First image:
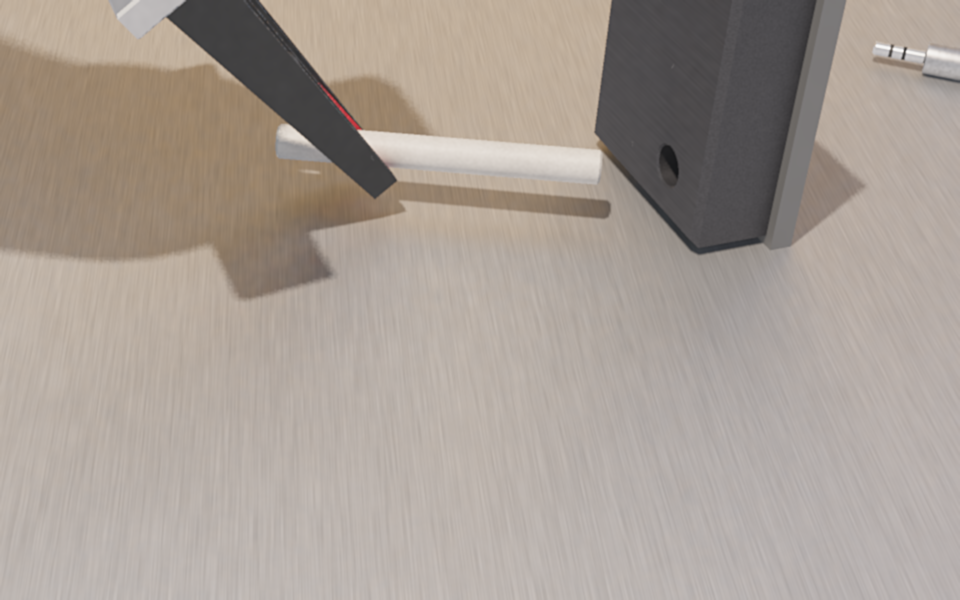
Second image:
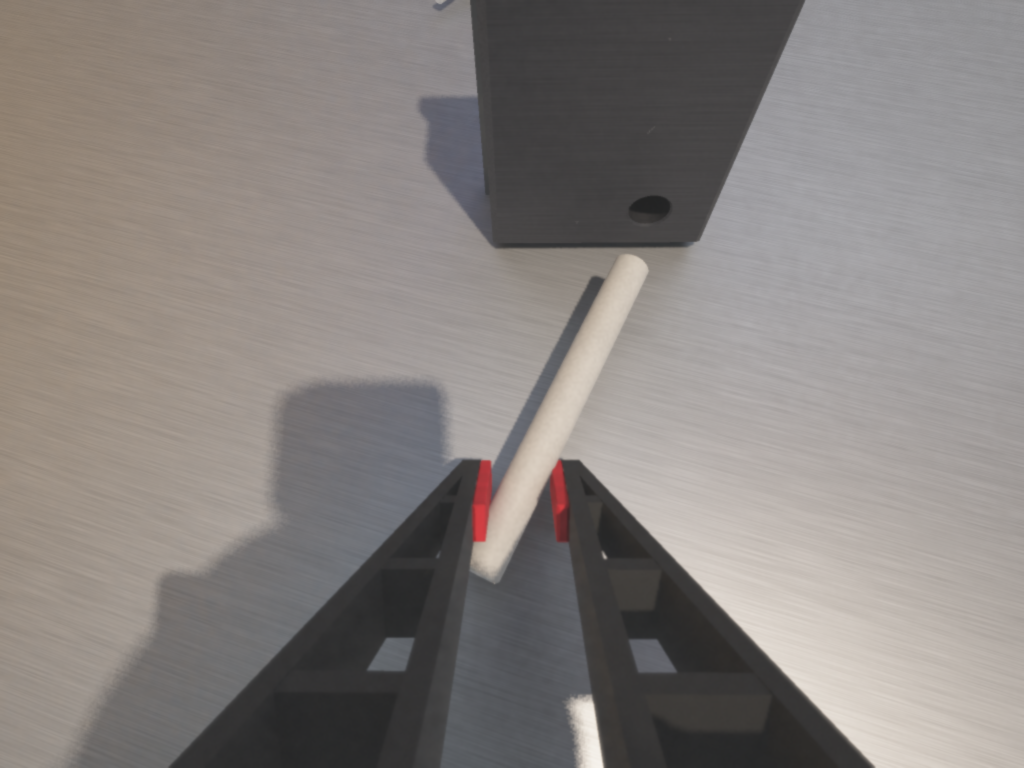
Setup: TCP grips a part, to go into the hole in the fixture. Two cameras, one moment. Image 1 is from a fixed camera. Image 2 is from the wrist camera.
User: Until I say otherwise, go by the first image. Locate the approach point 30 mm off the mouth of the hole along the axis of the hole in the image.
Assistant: (543, 186)

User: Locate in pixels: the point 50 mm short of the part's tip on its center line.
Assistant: (373, 148)

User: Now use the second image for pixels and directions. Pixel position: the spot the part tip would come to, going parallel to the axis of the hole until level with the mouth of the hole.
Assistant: (627, 214)

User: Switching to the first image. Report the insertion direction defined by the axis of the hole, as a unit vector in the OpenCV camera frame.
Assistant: [0.92, -0.17, 0.35]

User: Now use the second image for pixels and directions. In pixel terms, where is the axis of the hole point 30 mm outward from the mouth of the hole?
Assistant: (663, 327)

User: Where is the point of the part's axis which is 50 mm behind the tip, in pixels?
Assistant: (531, 467)

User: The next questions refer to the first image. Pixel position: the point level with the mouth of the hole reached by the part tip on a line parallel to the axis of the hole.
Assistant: (656, 158)

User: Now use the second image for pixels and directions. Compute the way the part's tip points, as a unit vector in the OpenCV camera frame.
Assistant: [0.45, -0.82, 0.35]

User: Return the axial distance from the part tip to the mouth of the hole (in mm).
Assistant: 13.9 mm

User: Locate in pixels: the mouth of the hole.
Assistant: (649, 211)

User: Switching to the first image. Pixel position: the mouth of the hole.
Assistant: (667, 165)

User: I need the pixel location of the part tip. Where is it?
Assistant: (600, 167)

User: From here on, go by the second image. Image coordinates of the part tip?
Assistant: (632, 264)

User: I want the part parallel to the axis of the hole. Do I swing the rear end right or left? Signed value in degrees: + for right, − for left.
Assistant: 26

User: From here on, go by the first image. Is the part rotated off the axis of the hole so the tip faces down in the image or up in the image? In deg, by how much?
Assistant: down, 14 degrees

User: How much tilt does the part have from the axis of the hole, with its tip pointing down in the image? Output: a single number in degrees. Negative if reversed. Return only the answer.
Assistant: 14

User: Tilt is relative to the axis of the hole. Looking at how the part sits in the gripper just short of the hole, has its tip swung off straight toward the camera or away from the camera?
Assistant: Its tip has swung 23° toward the camera.

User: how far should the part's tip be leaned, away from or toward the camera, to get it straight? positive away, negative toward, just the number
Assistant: +23°

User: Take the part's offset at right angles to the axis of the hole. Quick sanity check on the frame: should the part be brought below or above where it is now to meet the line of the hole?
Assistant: Below
